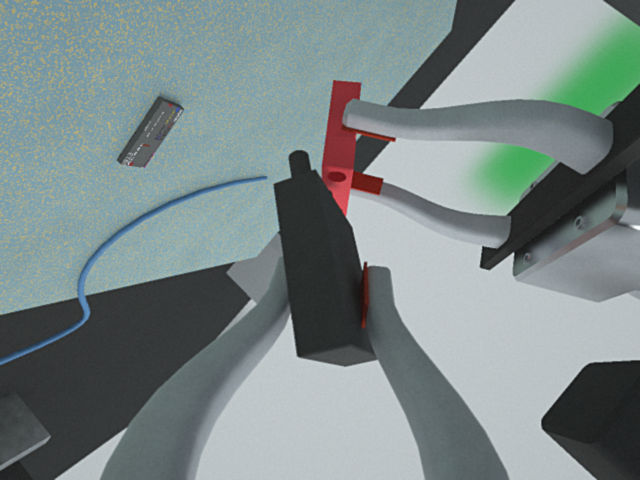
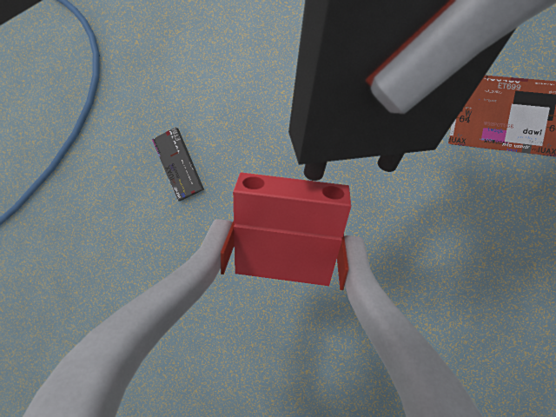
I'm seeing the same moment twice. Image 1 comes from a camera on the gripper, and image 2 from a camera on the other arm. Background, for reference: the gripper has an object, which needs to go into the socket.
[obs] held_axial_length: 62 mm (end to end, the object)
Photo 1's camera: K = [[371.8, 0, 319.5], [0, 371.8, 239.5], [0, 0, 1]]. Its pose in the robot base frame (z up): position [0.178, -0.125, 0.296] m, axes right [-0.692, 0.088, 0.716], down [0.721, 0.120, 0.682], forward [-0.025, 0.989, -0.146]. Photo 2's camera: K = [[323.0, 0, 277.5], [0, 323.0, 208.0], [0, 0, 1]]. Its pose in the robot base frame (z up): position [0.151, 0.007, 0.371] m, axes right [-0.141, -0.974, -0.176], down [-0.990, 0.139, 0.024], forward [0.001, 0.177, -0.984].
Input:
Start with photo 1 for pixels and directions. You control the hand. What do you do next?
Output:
Swing the object's back end 16° to the left and 3° further from the camera, pivoting on its tip. Roll it 19° clockwise, as seen from its back end. Move the object 0.0095 m to the right and 0.0179 m further from the camera. Then slide it straight in.
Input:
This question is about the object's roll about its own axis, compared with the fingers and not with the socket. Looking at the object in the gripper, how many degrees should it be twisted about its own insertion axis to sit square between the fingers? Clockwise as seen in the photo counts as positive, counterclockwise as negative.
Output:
19°
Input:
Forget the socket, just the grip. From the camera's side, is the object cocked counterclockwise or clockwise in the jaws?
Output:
counterclockwise
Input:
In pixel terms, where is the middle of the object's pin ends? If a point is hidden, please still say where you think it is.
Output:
[312, 175]
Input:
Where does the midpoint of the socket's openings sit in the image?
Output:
[335, 194]
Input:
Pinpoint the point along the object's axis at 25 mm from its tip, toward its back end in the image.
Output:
[324, 239]
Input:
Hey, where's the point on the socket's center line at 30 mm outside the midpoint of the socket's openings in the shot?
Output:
[327, 265]
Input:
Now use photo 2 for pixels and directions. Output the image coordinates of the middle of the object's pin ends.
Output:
[350, 169]
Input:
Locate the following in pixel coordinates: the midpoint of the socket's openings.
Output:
[293, 187]
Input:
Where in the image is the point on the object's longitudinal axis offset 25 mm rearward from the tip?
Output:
[374, 109]
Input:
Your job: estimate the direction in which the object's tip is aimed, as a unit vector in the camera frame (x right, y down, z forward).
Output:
[-0.07, 0.56, 0.83]
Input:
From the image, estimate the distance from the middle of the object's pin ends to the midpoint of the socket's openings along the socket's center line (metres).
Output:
0.0040
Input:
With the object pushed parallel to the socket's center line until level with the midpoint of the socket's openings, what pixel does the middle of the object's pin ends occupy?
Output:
[348, 179]
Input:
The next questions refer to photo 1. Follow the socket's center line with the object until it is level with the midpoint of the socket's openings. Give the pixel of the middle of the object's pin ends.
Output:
[313, 166]
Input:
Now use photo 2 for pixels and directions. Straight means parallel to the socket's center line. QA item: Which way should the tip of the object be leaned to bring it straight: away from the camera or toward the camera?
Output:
The tip should be leaned 16° toward the camera.
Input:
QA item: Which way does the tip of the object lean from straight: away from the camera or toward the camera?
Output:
The tip leans 16° away from the camera.
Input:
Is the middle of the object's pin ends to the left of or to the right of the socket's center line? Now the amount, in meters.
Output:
0.0175 m right
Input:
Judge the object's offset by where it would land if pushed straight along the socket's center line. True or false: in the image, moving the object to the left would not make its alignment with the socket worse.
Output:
True
